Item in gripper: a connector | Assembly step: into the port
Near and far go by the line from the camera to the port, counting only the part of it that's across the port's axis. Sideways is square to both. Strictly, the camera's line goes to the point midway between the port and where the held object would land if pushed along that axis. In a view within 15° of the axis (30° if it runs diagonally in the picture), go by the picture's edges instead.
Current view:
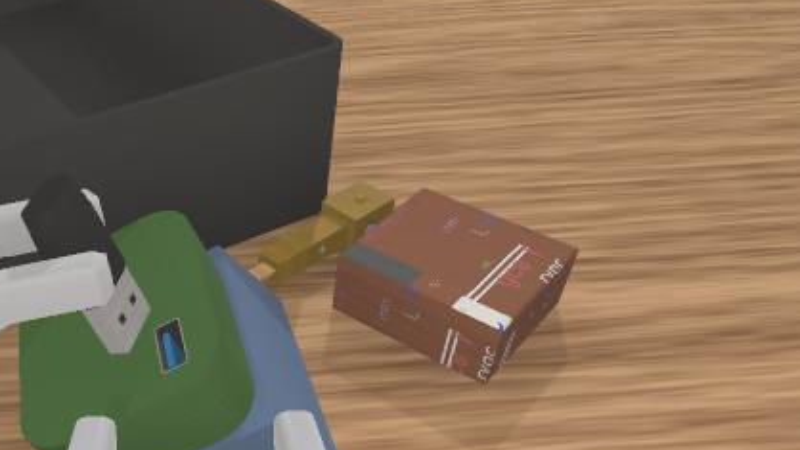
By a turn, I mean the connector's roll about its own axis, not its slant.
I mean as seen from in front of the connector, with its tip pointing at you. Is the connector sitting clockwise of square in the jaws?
No

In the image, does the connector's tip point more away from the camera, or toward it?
Away

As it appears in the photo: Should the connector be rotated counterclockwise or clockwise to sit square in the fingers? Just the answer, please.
Counterclockwise

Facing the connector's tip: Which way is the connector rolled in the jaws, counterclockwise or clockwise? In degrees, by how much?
Counterclockwise, 28 deg
